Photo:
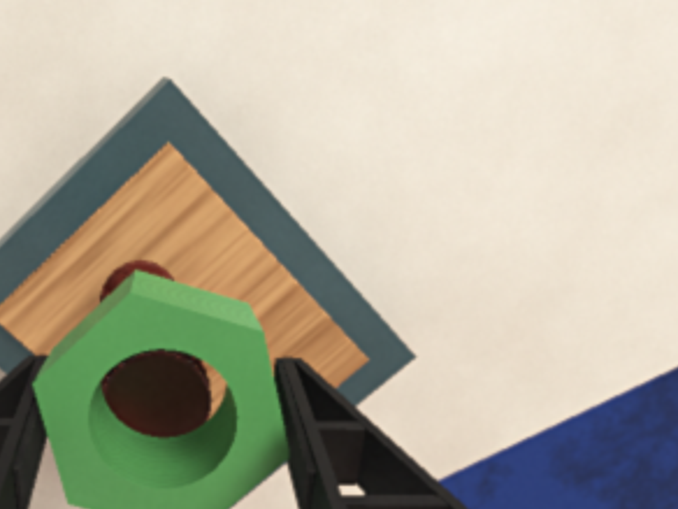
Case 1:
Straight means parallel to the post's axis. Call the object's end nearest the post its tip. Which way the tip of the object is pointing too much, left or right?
It points too much to the right.

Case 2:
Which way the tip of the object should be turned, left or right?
It should be turned to the left.

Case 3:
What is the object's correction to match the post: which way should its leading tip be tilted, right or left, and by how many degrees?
Left, 4 degrees

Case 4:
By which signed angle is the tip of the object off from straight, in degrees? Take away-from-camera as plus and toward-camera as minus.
+8°

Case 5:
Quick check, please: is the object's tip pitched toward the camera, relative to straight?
No

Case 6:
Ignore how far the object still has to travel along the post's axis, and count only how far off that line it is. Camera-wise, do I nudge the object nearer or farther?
farther

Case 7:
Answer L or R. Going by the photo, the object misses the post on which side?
R

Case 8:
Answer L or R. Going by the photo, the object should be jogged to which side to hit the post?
L

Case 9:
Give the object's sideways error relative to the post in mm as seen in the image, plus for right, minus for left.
+2 mm
